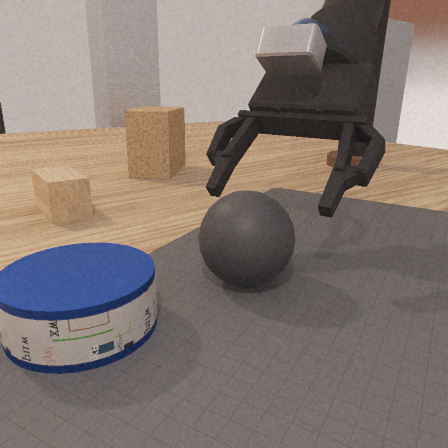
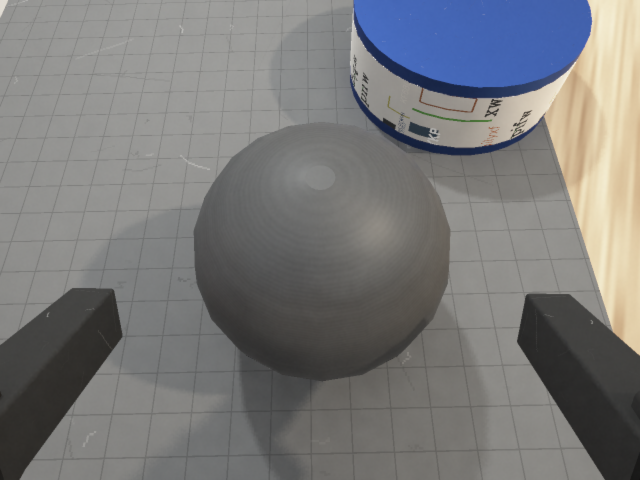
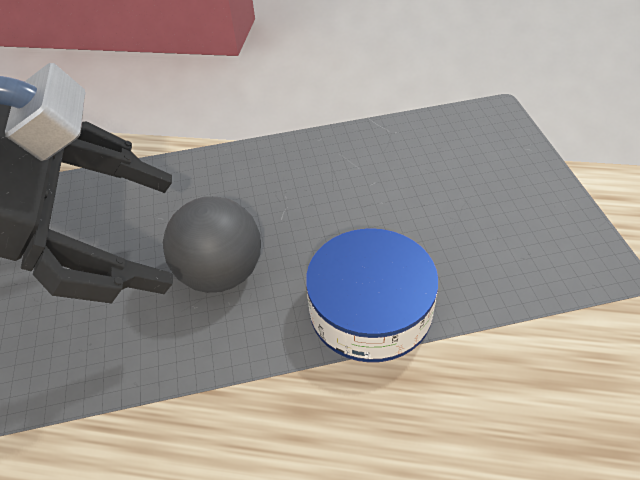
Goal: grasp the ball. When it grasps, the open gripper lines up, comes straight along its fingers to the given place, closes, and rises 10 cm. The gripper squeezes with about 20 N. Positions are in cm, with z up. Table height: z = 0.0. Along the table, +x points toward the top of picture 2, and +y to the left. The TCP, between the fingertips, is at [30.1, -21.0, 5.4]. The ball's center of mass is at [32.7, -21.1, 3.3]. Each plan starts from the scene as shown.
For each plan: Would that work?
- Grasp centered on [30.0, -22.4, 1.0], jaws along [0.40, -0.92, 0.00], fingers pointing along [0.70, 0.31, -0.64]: No.
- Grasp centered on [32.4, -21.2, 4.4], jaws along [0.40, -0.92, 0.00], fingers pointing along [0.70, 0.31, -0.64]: Yes.
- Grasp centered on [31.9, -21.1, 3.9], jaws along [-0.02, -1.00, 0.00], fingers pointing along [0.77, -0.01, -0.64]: Yes.
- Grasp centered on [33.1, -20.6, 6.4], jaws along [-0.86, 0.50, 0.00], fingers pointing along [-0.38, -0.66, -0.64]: No.
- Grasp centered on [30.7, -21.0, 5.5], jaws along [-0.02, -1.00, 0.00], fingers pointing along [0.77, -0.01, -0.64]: No.
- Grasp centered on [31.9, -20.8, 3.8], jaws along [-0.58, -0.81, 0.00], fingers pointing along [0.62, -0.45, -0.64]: Yes.
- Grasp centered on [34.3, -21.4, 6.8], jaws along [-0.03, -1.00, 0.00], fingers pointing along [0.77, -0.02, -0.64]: No.
